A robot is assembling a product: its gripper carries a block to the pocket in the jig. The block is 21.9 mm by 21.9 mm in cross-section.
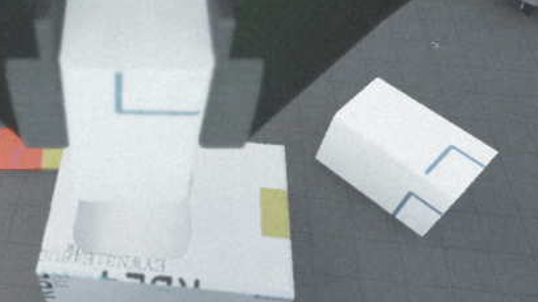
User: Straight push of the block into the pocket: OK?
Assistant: No. Turn the block 6° clockwise, as seen from its tail end. Then push it straight in.
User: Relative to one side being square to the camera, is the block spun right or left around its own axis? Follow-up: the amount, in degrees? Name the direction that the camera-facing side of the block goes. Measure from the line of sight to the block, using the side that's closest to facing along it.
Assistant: 2° right
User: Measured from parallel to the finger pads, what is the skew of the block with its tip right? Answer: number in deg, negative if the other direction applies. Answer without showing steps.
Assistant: -2
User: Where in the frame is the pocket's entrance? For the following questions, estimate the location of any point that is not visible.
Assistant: [135, 204]
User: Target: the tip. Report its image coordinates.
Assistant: [130, 155]
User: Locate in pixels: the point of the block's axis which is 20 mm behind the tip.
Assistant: [133, 89]
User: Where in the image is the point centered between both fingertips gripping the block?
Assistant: [134, 110]
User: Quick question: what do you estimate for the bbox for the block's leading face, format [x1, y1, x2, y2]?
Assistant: [74, 113, 186, 202]
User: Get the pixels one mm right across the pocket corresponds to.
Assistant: 4.2
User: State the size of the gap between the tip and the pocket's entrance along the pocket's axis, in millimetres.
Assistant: 22
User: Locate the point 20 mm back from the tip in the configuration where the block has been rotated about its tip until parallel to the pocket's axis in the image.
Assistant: [130, 89]
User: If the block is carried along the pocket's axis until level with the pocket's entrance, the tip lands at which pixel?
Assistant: [131, 210]
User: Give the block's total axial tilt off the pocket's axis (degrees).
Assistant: 2
